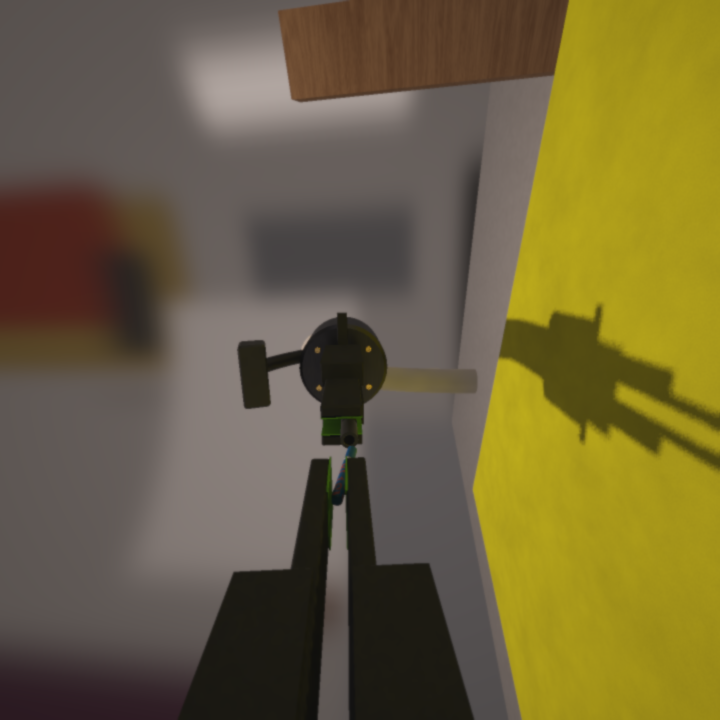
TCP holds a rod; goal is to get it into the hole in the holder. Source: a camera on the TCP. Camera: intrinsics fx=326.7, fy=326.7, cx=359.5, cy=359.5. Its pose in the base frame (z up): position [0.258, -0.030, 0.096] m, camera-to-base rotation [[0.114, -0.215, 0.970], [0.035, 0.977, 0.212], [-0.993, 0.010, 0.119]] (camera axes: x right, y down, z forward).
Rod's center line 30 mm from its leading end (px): [339, 489]
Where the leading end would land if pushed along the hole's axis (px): [352, 441]
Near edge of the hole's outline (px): [349, 435]
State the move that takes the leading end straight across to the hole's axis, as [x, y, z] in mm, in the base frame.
[-0.2, -0.7, 1.3]
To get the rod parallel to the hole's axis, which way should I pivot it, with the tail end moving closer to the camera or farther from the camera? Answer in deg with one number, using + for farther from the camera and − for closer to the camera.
0
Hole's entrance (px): [349, 440]
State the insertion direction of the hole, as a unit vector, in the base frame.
[0.99, 0.00, 0.15]
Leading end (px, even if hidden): [352, 449]
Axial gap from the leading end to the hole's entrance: 8.3 mm
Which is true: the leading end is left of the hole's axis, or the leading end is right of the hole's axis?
Right
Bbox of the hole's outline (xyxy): [343, 435, 354, 445]
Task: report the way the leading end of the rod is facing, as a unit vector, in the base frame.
[1.00, -0.01, -0.02]
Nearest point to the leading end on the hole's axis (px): [349, 448]
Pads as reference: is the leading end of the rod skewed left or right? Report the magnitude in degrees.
Right, 10 deg
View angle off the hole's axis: 26 deg
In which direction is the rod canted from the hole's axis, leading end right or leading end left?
Right
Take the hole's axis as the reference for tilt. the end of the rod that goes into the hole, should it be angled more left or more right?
left
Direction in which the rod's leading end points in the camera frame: [0.13, -0.22, 0.97]
